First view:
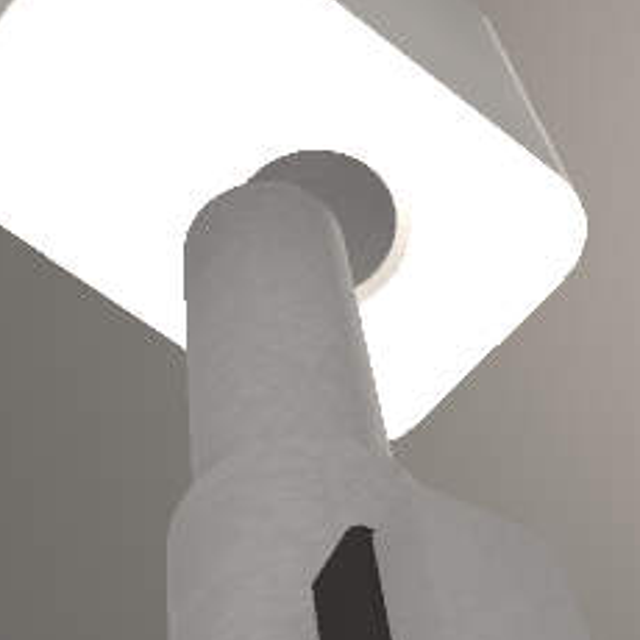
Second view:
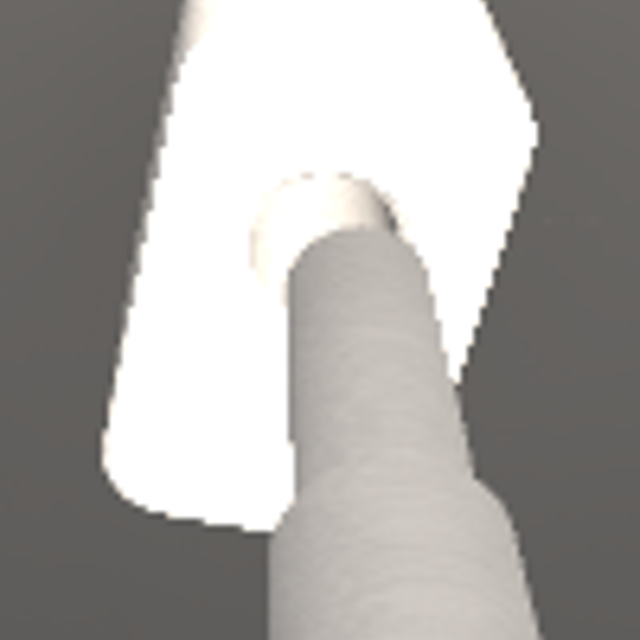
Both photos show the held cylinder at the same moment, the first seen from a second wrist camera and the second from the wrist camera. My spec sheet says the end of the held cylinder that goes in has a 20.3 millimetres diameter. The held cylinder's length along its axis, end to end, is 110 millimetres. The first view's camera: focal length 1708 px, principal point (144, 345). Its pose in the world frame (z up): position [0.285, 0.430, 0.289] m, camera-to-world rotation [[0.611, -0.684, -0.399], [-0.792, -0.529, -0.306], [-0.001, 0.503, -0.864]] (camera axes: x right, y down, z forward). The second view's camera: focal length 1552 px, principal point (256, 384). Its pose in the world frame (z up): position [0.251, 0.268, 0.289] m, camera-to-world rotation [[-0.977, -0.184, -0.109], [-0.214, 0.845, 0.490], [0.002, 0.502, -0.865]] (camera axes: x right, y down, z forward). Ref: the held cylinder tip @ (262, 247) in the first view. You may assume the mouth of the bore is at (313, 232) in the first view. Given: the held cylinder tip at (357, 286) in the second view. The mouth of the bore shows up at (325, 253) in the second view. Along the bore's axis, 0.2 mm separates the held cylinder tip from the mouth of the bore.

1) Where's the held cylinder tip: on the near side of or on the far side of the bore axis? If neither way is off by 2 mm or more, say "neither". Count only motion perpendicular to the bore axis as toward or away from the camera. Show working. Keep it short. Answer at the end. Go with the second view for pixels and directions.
The second view: tip at (357, 286), bore at (325, 253)
The first view: tip at (262, 247), bore at (313, 232)
Let g be the gap along the axis, d the offset away from the second view's camera, and s the offset to the right in the second view
s ≈ 3.9 mm
In the second view it looks 4.9 mm out along the axis: 0.43 g + 0.9 d - 0.02 s = 4.9
In the first view it looks 0.6 mm out along the axis: 0.45 g - 0.45 d + 0.77 s = 0.6
Solving: g = 0.1 mm, d = 5.5 mm
=> far side
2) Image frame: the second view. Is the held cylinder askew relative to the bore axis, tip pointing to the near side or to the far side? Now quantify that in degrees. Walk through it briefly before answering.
If it were straight, the held cylinder would be seen about 27° from end-on
It's seen about 27° from end-on
Its back end leans 27 - 27 = 0°
=> 0°
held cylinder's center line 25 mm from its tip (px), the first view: (275, 346)
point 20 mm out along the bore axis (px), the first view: (328, 309)
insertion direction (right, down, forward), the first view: [0.00, -0.50, 0.86]
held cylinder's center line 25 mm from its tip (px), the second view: (368, 376)
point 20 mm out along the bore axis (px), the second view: (331, 322)
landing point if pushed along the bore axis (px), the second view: (357, 285)
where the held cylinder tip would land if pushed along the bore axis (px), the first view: (262, 246)
